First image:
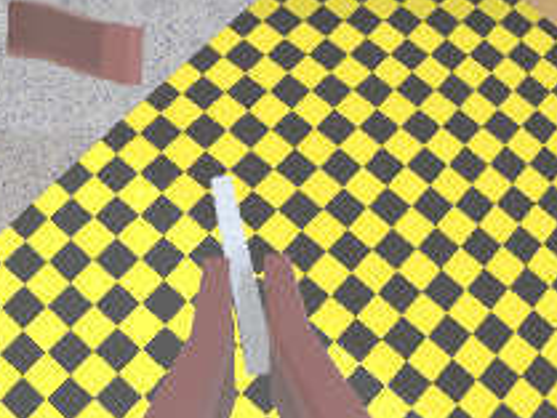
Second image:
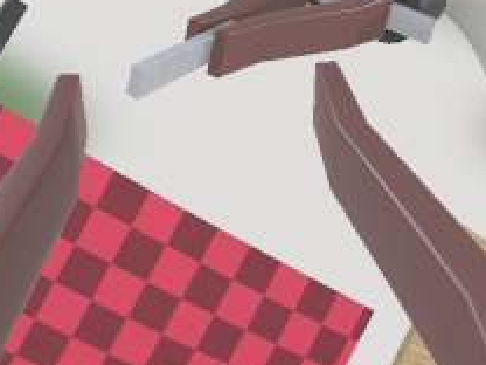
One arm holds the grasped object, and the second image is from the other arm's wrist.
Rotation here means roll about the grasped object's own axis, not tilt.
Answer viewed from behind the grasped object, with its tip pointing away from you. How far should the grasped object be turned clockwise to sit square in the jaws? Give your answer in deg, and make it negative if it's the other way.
4
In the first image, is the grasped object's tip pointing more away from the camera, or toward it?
Away
